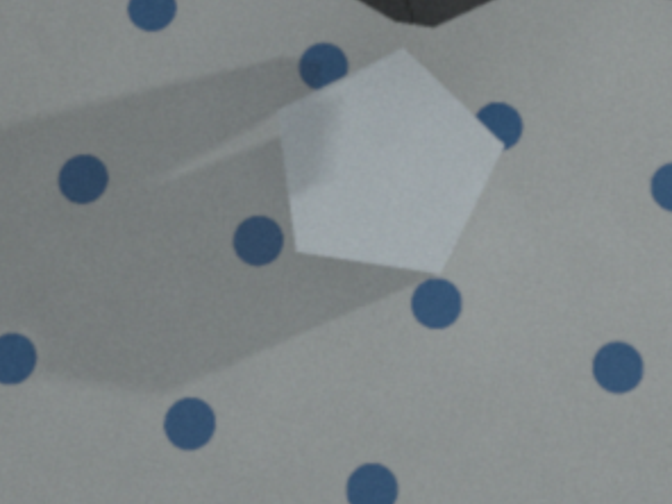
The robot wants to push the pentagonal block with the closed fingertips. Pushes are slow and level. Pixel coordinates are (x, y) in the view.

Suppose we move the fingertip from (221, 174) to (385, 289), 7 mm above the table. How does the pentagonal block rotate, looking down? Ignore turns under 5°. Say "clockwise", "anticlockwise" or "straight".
anticlockwise
